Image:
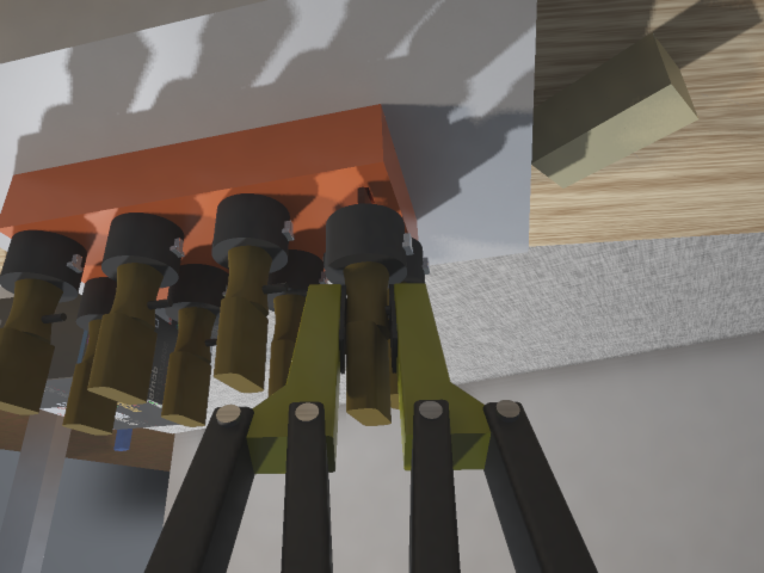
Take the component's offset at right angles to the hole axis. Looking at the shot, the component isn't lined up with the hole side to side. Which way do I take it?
Right

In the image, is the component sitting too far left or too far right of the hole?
Left

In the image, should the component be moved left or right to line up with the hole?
Right

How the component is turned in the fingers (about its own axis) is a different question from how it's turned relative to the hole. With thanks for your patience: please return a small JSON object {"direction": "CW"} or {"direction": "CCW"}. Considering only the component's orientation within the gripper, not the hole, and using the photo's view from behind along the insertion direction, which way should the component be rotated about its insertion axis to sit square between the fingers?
{"direction": "CW"}

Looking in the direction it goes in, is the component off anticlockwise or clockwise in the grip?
anticlockwise

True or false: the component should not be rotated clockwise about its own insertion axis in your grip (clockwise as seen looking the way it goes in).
False

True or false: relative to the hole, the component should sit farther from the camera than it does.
True

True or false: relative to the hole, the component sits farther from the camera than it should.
False

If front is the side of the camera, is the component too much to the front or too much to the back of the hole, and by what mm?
Too much to the front, 3.5 mm.
